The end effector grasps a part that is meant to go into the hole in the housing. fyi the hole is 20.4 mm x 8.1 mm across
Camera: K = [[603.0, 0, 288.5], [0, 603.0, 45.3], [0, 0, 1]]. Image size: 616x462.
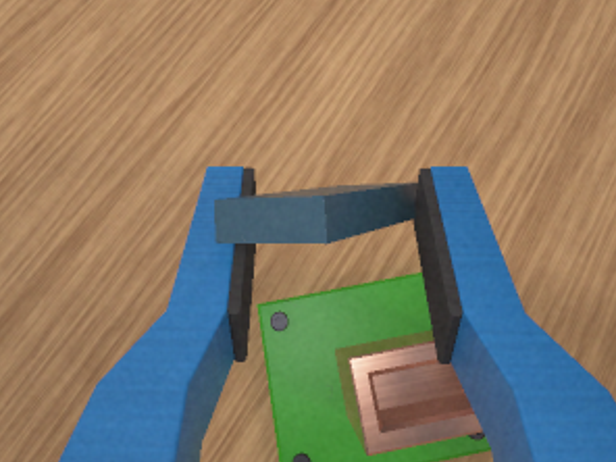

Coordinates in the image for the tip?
(380, 199)
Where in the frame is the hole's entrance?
(432, 390)
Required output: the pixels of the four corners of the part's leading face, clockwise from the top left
(337, 185), (424, 181), (427, 215), (339, 216)
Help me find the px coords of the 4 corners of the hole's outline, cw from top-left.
(372, 376), (479, 355), (493, 404), (383, 427)
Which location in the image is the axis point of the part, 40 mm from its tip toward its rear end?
(269, 220)
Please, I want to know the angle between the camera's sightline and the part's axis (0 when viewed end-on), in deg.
23°
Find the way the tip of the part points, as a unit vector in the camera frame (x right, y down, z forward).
[0.52, 0.14, 0.84]
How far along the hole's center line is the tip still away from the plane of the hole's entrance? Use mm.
Hard to tell when looking along the axis: about 0 to 11 mm. A side view would help.
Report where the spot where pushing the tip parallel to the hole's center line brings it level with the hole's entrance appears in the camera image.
(376, 206)
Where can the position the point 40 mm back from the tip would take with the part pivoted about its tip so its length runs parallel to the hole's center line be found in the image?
(414, 142)
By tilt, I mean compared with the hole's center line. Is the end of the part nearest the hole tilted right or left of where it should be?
right
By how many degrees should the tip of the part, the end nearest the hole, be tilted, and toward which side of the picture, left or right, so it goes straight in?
30° to the left
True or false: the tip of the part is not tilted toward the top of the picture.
False
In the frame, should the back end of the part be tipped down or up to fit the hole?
up
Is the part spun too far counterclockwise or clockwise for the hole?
Clockwise
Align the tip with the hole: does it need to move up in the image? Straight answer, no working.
No
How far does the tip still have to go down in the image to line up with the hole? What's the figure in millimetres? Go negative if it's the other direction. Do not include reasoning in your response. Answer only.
+33
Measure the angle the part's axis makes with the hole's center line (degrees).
33°
